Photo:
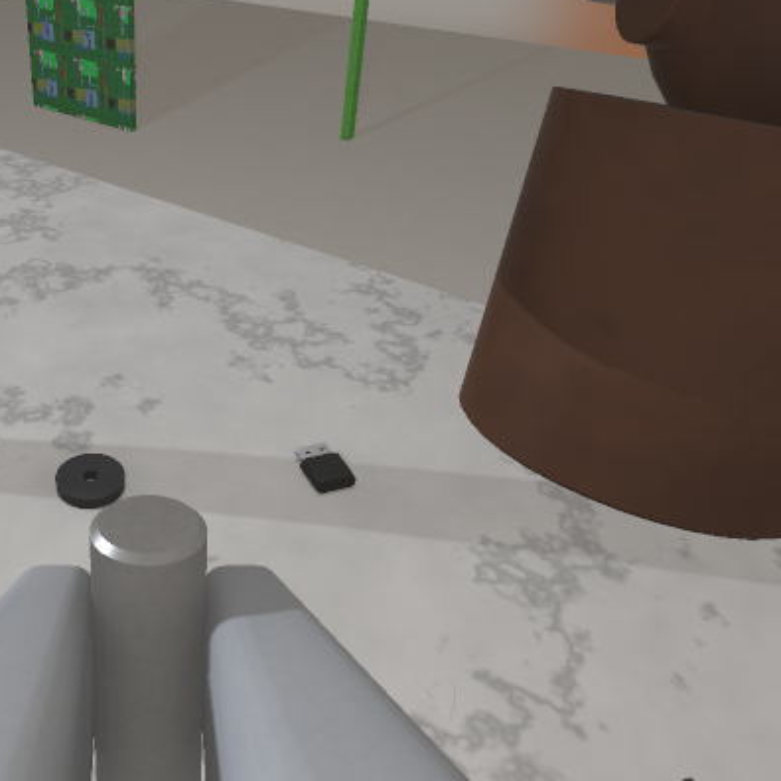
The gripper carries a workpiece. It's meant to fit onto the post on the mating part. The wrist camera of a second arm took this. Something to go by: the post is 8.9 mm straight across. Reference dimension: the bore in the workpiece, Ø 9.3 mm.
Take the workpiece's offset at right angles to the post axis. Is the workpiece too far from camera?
No

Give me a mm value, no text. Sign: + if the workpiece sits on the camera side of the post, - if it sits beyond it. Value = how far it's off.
2.6

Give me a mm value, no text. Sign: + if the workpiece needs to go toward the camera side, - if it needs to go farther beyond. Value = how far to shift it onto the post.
-2.6

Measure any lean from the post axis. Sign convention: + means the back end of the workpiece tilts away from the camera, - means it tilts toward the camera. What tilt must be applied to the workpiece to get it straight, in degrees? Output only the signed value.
-3

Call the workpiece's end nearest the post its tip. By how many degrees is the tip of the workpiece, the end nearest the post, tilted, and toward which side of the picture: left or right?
9° to the left

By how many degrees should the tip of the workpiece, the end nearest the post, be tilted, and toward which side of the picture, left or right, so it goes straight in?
9° to the right

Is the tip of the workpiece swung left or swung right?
It's swung left.

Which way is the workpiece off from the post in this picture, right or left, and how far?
Right, 29.8 mm
